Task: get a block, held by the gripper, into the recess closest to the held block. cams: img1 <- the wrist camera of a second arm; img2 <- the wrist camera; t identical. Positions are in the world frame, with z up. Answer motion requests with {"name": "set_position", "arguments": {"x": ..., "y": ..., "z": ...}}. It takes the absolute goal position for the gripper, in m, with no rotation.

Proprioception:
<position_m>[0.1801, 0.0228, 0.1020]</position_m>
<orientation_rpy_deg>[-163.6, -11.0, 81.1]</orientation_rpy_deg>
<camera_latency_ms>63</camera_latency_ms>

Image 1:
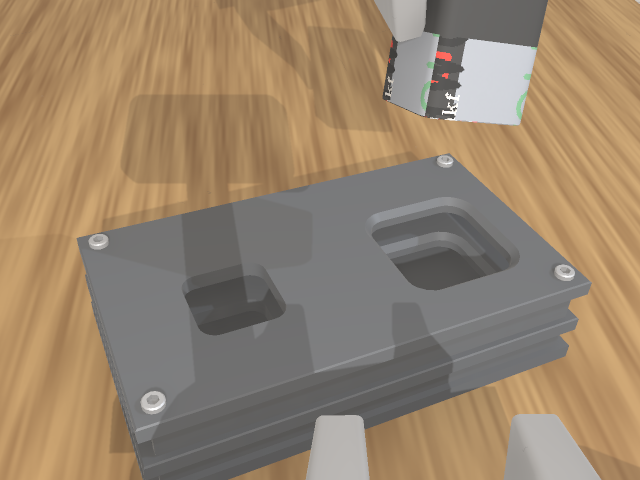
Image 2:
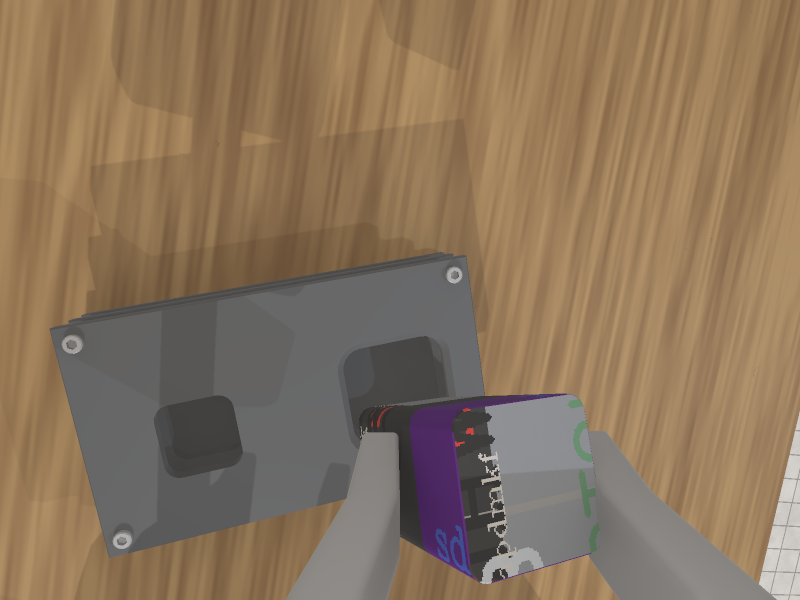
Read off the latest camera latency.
63 ms

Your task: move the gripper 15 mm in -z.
{"name": "set_position", "arguments": {"x": 0.1801, "y": 0.0228, "z": 0.0870}}
